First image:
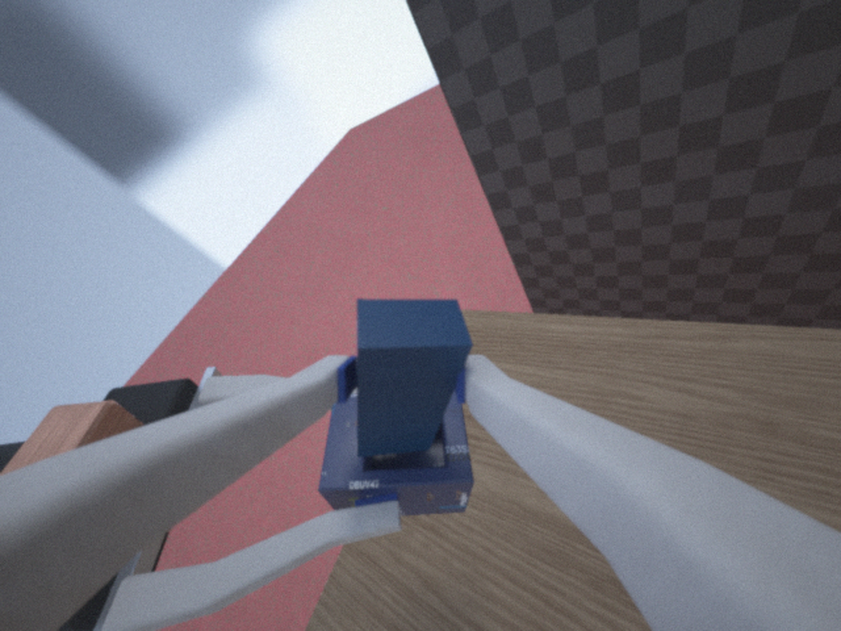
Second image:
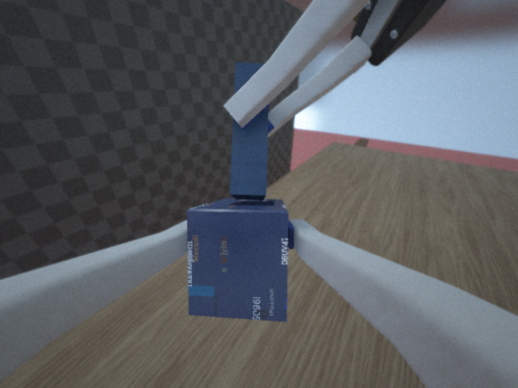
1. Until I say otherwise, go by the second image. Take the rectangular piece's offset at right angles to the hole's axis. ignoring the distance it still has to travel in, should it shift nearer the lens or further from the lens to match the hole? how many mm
further from the lens, 6 mm

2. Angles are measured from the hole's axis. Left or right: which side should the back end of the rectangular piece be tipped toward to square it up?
Left

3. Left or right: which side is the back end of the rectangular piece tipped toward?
Right

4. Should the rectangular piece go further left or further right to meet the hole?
right

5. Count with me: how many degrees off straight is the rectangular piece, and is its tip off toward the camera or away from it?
10 degrees, toward the camera.

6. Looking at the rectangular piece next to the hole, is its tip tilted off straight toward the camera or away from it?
Its tip is tilted off toward the camera.
